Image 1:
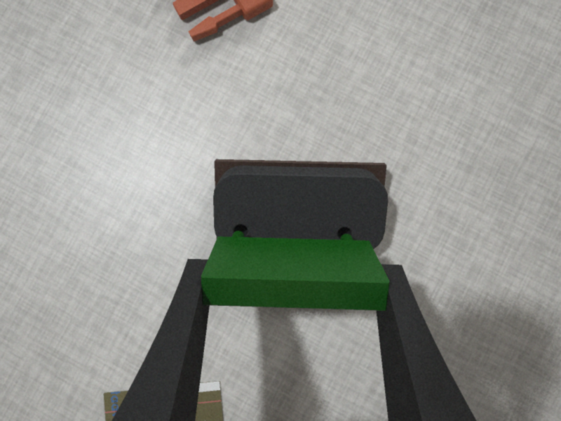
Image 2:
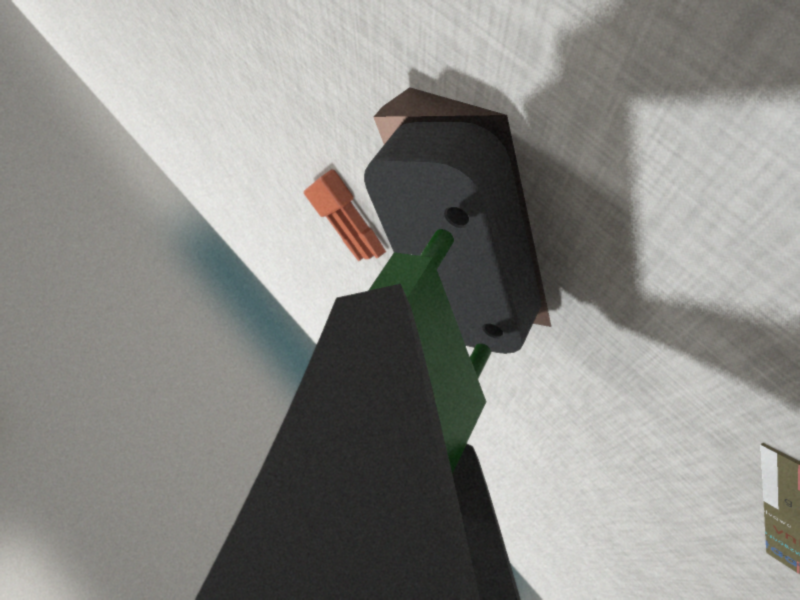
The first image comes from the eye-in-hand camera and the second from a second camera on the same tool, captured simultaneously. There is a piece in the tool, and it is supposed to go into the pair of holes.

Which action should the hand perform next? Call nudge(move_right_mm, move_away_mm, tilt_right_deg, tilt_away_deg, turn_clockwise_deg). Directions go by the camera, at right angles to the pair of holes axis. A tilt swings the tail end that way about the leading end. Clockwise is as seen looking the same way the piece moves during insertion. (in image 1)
nudge(0.3, 0.3, 0, 0, 0)
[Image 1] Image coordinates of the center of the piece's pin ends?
[292, 237]
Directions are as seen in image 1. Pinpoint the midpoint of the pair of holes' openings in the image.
[292, 232]
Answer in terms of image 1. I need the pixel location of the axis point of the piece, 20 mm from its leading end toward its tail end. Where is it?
[292, 258]
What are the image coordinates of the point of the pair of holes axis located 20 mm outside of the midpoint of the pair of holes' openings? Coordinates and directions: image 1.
[293, 251]
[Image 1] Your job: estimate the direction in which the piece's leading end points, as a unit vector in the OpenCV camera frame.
[0.03, -0.31, 0.95]
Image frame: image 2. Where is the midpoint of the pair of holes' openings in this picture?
[476, 279]
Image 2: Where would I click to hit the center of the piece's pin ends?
[466, 296]
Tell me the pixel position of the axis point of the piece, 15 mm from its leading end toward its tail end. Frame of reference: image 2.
[442, 339]
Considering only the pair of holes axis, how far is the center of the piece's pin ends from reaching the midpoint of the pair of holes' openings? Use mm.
6 mm
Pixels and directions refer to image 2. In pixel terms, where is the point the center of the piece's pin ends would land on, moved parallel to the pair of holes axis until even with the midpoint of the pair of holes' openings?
[476, 280]
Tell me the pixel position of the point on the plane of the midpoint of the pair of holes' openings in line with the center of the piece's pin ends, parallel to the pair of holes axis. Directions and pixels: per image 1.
[291, 232]
